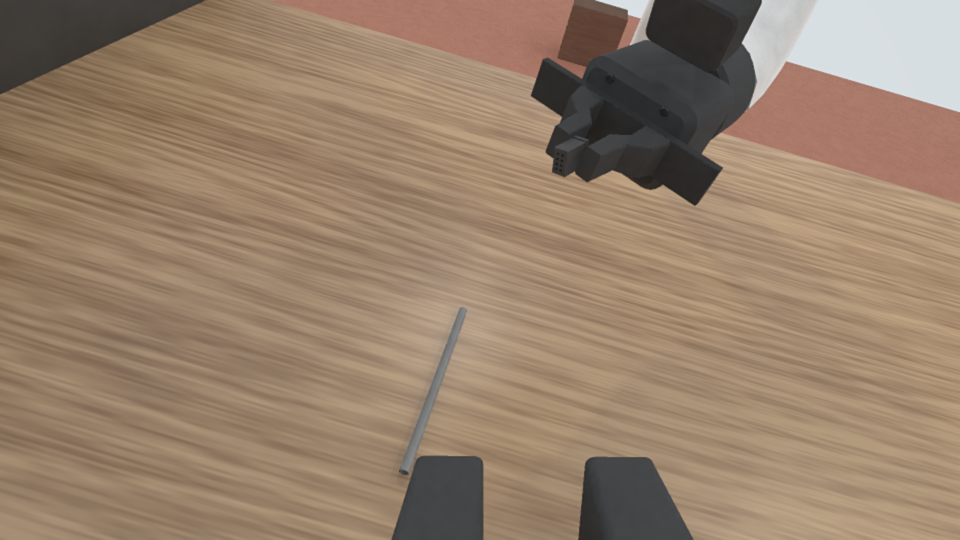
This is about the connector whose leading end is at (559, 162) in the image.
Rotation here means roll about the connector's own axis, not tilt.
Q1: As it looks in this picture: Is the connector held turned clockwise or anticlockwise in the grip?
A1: Anticlockwise
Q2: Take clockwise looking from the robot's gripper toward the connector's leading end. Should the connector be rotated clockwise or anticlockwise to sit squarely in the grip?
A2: Anticlockwise
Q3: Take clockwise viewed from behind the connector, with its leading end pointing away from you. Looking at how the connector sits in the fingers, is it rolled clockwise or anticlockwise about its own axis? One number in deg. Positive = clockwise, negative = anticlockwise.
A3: 16
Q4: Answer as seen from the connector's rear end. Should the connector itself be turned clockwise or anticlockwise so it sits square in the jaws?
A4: Anticlockwise
